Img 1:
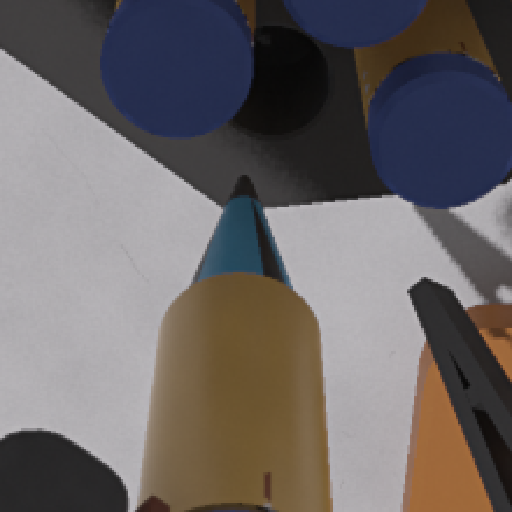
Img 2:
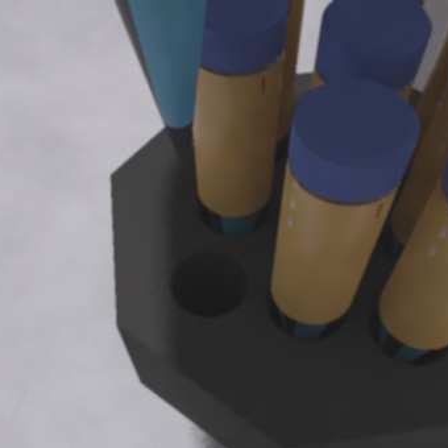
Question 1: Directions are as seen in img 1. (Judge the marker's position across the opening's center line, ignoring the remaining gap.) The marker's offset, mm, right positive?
-4.0 mm
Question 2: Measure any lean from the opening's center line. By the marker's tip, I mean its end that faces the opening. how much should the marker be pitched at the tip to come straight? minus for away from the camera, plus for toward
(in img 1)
-2°
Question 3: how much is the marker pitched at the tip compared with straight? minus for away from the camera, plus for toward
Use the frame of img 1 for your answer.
+2°
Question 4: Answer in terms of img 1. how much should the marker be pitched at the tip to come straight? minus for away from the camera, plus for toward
-2°
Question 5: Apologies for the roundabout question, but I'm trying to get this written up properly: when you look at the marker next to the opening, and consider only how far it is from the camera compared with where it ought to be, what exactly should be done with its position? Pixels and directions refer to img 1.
Move it closer to the camera
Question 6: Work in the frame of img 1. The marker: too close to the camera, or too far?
Too far
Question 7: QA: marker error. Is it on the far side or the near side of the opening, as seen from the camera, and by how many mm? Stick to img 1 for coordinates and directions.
Far side, 0.7 mm
